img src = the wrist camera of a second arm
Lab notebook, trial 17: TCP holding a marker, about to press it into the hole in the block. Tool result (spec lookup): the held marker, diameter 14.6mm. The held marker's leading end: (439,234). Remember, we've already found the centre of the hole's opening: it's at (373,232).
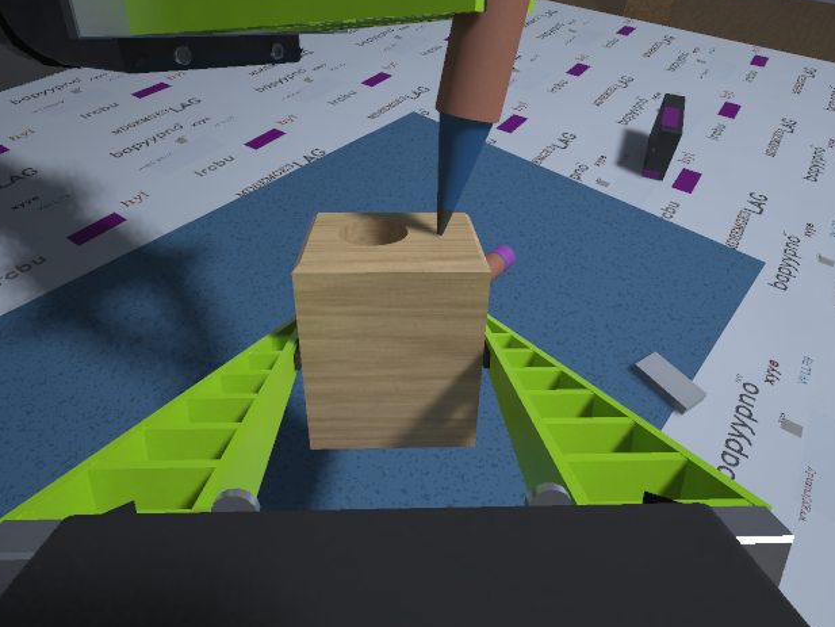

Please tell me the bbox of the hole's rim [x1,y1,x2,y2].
[338, 220, 407, 245]
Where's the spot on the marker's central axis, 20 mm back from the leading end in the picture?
(458,152)
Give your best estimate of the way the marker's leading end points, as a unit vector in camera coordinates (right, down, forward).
[-0.19, 0.88, 0.44]
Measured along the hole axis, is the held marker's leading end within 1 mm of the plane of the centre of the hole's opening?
Yes
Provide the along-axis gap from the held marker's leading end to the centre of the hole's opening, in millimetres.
0.3
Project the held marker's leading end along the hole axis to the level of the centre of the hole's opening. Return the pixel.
(439,235)
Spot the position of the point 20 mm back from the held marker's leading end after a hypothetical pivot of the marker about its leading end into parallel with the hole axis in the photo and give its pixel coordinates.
(443,151)
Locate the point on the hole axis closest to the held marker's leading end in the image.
(373,231)
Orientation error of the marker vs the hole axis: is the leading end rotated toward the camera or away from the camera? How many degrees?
2° toward
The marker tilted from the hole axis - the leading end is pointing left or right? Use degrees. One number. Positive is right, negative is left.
-10
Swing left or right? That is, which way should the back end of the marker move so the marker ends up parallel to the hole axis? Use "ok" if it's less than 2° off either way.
Left
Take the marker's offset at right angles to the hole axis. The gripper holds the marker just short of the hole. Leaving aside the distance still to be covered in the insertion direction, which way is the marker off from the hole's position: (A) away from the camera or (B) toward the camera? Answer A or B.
B
